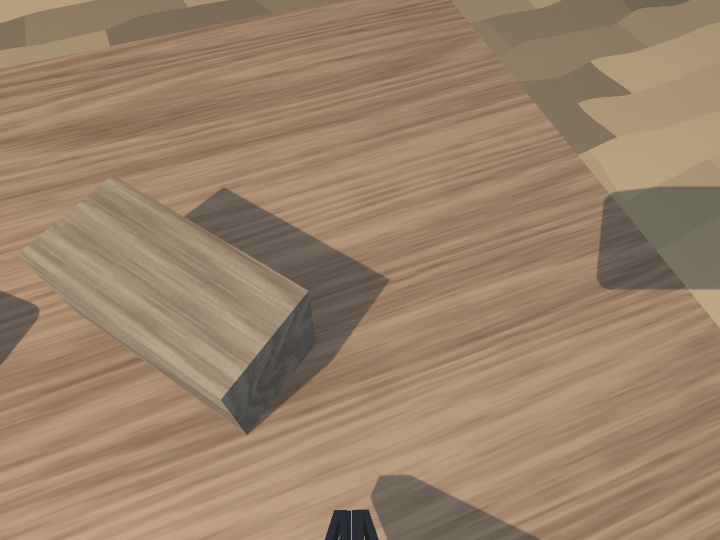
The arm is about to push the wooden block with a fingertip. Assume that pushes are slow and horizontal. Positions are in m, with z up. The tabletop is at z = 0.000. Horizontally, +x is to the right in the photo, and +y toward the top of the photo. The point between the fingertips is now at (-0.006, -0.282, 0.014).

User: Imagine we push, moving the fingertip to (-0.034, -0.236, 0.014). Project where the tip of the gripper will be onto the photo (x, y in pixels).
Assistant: (251, 332)

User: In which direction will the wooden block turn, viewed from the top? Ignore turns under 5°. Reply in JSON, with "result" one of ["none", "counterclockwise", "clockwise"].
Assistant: {"result": "counterclockwise"}

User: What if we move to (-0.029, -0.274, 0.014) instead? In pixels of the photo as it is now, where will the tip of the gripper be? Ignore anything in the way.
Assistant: (255, 480)
